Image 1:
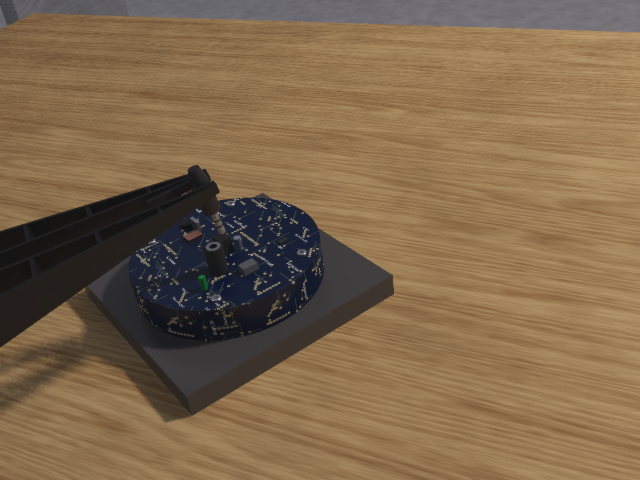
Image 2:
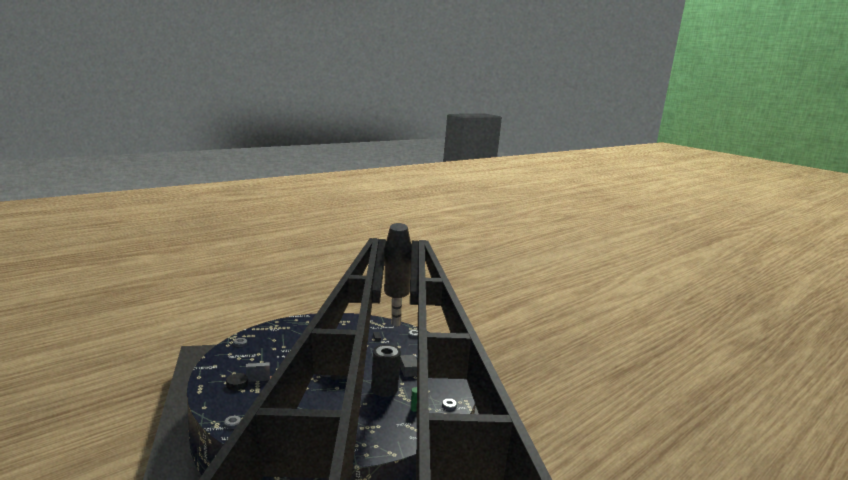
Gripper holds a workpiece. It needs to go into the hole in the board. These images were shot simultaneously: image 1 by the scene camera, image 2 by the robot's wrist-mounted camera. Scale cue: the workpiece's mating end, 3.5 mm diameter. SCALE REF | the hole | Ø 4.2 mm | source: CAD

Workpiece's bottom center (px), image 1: [222, 232]
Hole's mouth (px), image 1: [213, 246]
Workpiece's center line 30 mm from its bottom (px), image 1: [200, 183]
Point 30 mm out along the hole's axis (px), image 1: [200, 195]
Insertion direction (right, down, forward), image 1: [0.12, 0.82, 0.56]
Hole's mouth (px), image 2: [387, 351]
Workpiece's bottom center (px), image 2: [396, 324]
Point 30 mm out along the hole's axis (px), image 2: [392, 270]
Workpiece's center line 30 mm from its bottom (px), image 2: [398, 249]
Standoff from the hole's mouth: 7.5 mm
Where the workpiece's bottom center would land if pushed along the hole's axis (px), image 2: [394, 343]
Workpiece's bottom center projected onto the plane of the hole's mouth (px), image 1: [225, 245]
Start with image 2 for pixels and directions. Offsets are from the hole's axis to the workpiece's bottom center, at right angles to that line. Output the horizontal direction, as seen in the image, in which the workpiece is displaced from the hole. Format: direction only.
right
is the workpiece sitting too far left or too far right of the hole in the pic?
too far right
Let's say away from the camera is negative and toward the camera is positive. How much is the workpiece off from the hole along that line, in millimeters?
-5.7 mm
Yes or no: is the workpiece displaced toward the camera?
No
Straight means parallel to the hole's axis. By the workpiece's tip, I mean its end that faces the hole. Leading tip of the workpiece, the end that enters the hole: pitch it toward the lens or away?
Toward the lens
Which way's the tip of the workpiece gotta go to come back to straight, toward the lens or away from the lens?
Toward
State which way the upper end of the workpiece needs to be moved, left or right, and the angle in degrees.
Right, 2 degrees
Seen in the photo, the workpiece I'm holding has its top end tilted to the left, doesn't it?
Yes
